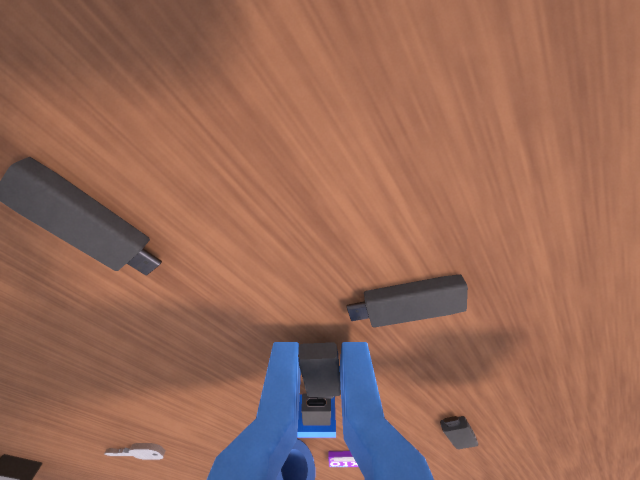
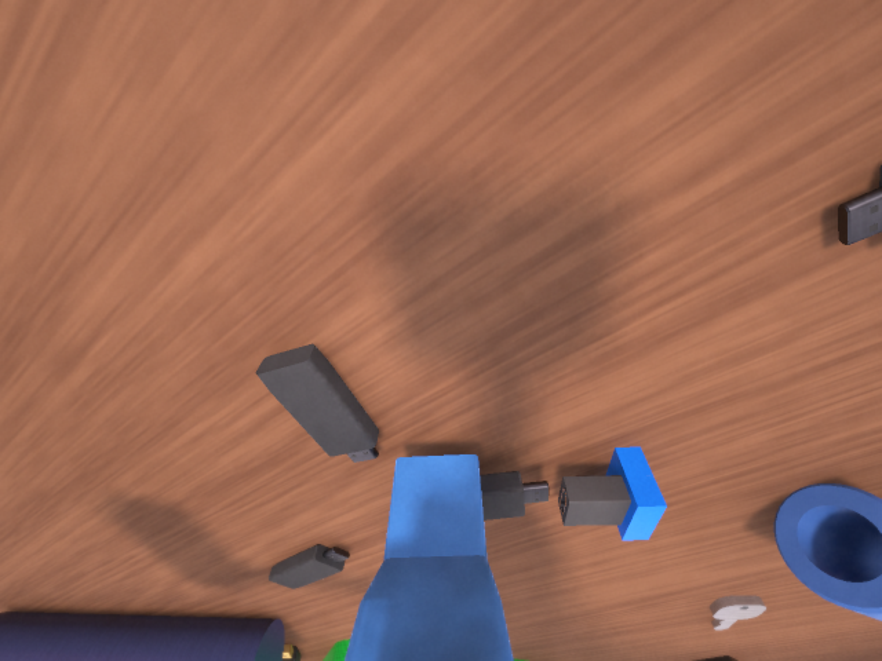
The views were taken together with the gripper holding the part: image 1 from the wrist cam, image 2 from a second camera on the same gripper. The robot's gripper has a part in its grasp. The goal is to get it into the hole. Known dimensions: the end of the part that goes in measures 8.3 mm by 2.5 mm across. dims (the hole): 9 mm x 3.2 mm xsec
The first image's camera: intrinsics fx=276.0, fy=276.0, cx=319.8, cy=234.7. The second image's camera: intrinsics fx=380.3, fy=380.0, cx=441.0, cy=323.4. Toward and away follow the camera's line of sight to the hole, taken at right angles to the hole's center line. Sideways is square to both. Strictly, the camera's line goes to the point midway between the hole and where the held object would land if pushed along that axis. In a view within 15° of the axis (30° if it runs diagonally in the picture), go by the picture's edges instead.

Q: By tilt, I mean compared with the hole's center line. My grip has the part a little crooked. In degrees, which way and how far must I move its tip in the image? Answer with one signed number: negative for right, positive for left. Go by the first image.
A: 4°
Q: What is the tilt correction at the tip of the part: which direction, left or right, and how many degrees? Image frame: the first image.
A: Left, 4°
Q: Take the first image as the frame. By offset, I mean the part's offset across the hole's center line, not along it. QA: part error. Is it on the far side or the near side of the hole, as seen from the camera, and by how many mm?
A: Far side, 1 mm
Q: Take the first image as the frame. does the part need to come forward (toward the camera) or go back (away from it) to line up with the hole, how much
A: forward, 1 mm
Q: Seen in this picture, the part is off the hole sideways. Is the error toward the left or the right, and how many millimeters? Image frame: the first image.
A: Toward the right, 4 mm
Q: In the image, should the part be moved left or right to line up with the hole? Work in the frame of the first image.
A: Left
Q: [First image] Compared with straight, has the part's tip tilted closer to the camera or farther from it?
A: Farther from the camera.
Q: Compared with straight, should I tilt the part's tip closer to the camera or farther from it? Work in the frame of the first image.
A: Closer to the camera.
